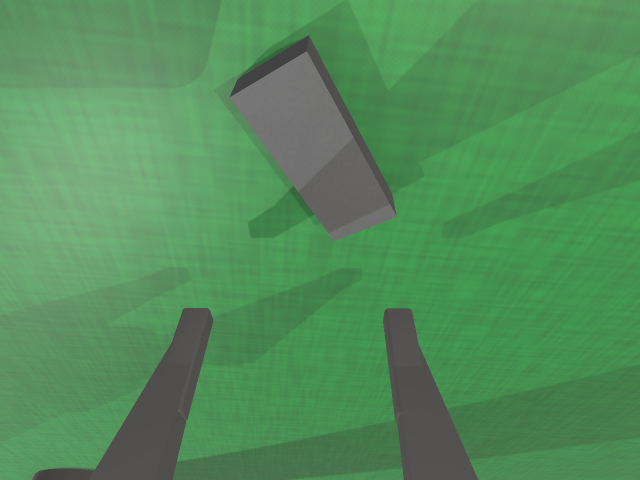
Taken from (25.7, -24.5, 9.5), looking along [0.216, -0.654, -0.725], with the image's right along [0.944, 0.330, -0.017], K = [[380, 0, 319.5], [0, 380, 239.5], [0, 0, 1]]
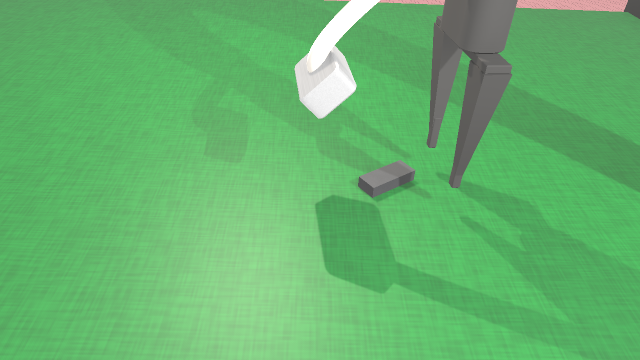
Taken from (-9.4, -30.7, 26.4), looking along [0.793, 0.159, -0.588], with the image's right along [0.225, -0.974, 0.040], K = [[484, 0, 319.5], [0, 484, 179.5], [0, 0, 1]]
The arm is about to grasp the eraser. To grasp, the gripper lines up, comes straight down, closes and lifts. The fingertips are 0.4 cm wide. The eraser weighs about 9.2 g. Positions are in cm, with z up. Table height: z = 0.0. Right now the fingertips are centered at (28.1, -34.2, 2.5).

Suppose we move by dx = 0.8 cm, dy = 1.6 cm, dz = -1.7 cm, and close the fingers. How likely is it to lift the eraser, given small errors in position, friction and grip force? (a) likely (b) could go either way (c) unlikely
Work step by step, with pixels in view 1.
Open fingertips: (254, 248) and (421, 248)
Their height above the table: 0.8 cm
Way in: clear.
Between the pads: nothing. They close 0.4 cm to the side of it.
Answer: c

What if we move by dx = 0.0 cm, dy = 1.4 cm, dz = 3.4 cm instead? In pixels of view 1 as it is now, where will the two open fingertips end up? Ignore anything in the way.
(188, 402) and (427, 404)

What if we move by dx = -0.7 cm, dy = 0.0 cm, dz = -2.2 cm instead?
(206, 258) and (359, 258)

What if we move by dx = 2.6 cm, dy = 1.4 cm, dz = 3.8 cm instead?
(294, 439) and (527, 442)
